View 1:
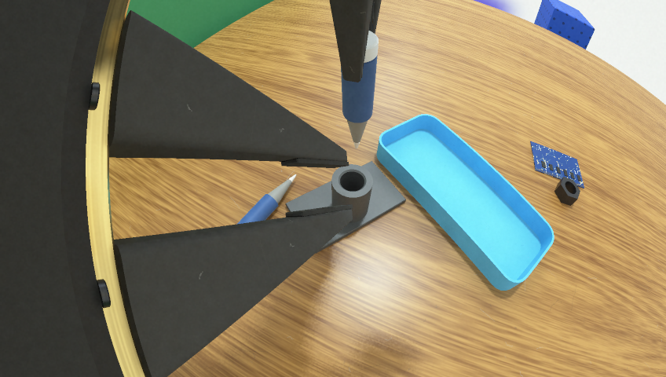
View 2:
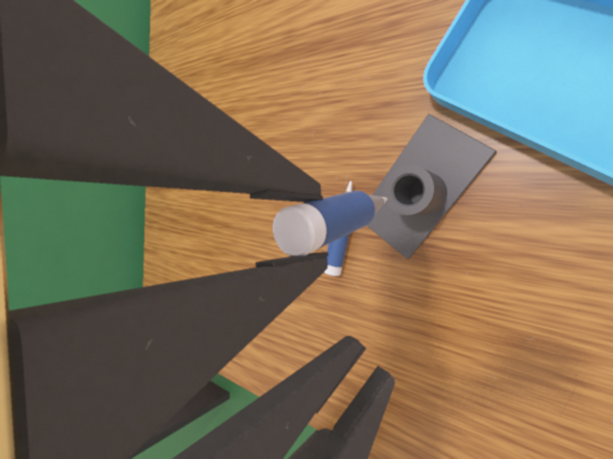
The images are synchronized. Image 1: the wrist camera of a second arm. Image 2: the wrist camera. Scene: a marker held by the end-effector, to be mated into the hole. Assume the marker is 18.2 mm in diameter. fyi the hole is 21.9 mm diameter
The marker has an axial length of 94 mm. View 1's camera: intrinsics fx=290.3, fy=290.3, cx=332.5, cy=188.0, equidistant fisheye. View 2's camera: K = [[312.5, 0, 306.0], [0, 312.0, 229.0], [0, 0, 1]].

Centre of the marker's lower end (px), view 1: (356, 147)
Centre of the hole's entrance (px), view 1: (352, 180)
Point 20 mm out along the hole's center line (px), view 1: (353, 165)
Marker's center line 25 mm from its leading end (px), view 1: (357, 126)
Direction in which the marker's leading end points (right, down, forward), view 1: [0.05, 0.43, 0.90]
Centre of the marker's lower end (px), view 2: (385, 199)
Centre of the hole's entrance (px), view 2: (407, 189)
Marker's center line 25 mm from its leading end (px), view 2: (369, 204)
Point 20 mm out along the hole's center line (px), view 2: (398, 187)
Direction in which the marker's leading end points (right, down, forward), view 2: [0.55, -0.20, 0.81]
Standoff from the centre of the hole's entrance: 52.6 mm
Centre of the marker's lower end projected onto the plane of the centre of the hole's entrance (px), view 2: (412, 202)
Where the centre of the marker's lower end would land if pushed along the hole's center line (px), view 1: (352, 189)
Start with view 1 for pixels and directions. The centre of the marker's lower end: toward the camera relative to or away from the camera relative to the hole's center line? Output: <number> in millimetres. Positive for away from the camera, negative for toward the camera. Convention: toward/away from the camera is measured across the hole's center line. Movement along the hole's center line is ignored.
-10.0
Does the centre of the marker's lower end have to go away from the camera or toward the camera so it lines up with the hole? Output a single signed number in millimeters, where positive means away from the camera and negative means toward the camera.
10.0
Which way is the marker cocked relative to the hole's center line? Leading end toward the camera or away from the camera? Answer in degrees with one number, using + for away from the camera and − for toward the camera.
10
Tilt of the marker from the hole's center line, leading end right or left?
Right
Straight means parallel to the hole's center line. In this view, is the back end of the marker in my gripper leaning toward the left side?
Yes
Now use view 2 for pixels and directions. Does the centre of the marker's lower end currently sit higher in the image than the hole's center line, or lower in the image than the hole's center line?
Lower
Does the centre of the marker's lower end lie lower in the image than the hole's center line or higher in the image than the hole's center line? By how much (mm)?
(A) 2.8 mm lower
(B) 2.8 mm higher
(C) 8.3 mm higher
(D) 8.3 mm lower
D
